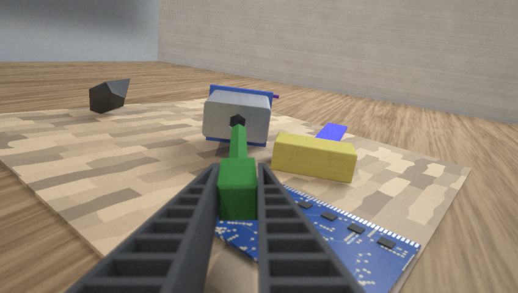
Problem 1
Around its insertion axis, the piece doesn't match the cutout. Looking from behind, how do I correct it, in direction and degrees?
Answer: Clockwise by 7°

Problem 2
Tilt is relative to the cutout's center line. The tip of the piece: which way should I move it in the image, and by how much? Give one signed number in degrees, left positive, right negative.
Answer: -3°

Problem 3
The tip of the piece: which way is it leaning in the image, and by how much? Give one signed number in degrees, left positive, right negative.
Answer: 3°

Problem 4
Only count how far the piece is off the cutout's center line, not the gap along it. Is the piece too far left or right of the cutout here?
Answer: right

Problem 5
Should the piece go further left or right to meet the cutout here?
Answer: left

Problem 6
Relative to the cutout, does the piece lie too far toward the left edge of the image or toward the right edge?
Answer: It lies too far toward the right edge.

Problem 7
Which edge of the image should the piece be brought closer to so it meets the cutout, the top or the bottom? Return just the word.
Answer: top

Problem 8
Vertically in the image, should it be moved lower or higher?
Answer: Higher

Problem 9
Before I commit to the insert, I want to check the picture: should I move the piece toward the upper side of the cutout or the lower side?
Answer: Move it toward the upper side in the picture.
